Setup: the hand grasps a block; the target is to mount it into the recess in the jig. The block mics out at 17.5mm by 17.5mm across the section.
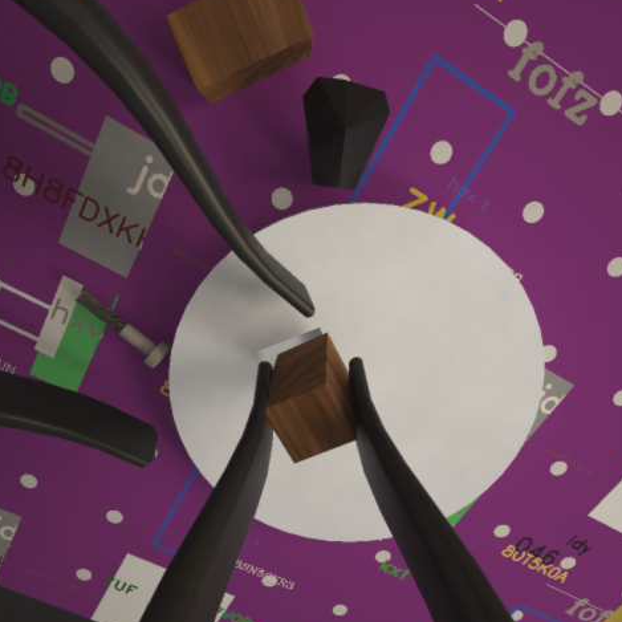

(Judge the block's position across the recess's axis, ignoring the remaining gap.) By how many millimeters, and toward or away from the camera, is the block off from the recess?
5 mm toward the camera.
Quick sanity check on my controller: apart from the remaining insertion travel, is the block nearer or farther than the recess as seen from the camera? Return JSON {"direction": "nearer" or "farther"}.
{"direction": "nearer"}
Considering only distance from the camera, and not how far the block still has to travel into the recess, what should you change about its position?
Move it farther from the camera
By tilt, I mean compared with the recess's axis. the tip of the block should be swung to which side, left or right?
left
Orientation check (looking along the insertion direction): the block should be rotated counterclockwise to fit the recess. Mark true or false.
False
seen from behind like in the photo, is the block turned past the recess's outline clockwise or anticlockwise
anticlockwise
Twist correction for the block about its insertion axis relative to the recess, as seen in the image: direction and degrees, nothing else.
clockwise 5°
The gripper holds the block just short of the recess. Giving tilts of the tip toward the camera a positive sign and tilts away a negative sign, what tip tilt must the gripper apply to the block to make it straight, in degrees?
-2°
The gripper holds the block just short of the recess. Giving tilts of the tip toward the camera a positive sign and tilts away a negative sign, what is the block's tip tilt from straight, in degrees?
+2°
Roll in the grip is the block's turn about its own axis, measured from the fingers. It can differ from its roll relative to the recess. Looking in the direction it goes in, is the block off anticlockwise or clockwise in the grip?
anticlockwise
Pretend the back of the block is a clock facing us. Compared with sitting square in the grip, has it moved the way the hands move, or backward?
It has moved backward, 25°.
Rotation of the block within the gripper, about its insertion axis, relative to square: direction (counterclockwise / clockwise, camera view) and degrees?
counterclockwise, 25°
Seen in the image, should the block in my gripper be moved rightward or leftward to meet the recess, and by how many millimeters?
Leftward, 5 mm
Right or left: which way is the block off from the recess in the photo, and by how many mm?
Right, 5 mm
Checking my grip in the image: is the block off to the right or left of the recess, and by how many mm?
Right, 5 mm
